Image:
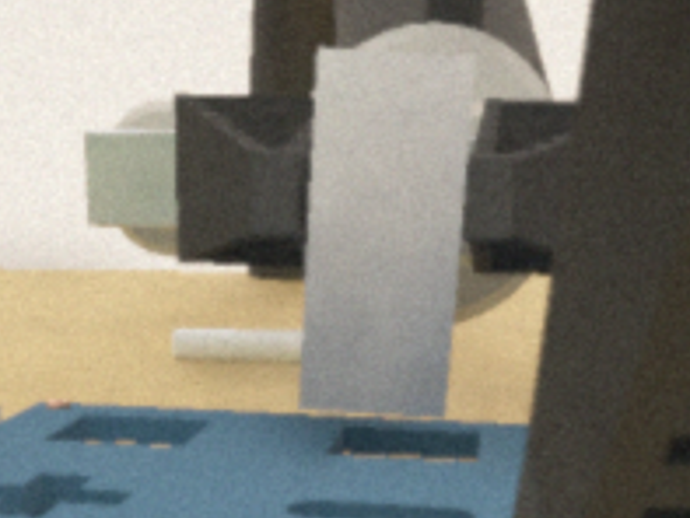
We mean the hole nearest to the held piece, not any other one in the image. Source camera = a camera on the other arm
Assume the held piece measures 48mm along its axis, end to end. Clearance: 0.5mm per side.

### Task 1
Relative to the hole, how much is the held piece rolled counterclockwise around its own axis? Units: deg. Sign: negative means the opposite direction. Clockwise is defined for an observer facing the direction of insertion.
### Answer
+7

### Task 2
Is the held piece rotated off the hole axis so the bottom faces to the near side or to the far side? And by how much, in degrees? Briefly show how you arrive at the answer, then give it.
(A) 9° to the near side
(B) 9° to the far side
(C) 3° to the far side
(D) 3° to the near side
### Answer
If it were straight, the held piece would be seen about 80° from end-on
It's seen about 89° from end-on
Its top leans 89 - 80 = 9° to the far side, so its bottom points to the near side
Final answer: A

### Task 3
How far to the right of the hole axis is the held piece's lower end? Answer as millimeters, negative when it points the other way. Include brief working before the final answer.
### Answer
Bottom at (370, 412), hole at (406, 443)
Gap along the axis ≈ 5.0 mm
Pushed straight in, it lands at (368, 444)
Its miss has a component of 37.6 px left
Scale that way ≈ 6.43 px/mm
Offset = 37.6 / 6.43 = 5.8 mm
Final answer: -5.8

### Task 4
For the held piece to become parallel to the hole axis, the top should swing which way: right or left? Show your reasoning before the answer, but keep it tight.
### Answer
Bottom at (370, 412)
30 mm back along its center line: (384, 203)
If it were straight, that would be at (378, 201)
The difference has a component of 6.0 px right
At about 6.86 px/mm, that's 6.0 / 6.86 = 0.9 mm
Its top leans asin(0.9 / 30) = 2° that way, so its bottom points left
Final answer: left
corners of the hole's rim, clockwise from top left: (343, 426), (480, 432), (477, 462), (325, 454)
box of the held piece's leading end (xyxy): [298, 406, 445, 418]
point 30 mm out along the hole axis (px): (416, 238)
